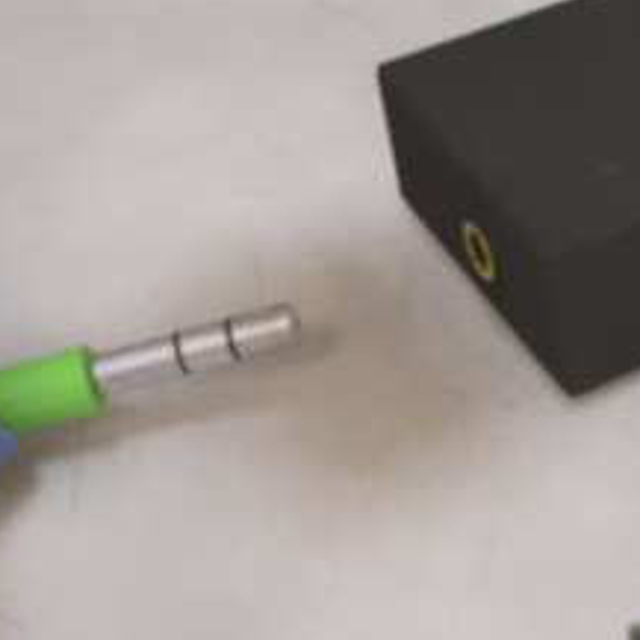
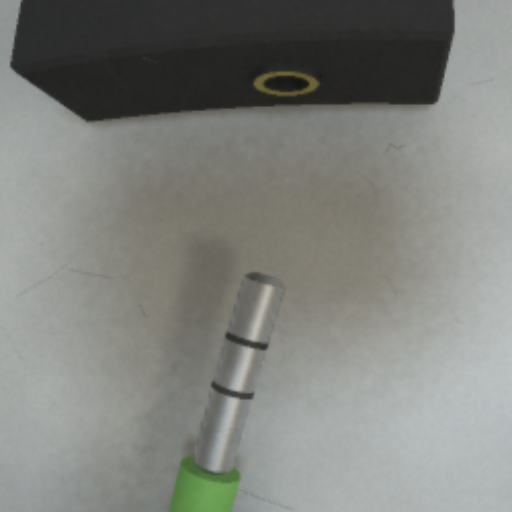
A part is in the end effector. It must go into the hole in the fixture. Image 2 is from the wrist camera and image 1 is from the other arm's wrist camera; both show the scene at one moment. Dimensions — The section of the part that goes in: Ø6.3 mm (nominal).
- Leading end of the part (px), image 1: [298, 321]
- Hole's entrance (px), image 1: [478, 251]
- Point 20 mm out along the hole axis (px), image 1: [355, 300]
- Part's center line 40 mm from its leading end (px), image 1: [25, 394]
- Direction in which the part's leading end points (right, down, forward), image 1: [0.96, -0.26, 0.08]
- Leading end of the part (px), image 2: [266, 275]
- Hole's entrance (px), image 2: [286, 83]
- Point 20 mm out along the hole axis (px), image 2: [281, 216]
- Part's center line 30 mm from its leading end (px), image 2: [210, 468]
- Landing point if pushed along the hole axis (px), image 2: [272, 88]
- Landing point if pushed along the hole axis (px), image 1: [473, 251]
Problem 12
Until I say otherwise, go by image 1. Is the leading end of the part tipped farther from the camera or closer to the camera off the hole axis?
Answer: Closer
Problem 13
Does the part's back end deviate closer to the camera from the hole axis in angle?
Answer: No
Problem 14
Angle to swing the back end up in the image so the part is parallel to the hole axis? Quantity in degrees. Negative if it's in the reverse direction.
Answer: -6.9
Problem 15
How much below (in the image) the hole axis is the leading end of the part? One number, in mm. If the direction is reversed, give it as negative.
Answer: -0.3
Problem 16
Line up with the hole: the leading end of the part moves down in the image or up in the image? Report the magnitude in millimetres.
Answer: Down, 0.3 mm
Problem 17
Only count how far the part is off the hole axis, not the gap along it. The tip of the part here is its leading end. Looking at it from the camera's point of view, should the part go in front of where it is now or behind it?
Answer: front
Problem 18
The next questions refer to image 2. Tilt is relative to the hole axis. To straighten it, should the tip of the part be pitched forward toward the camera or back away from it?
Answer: The tip should be pitched back away from the camera.
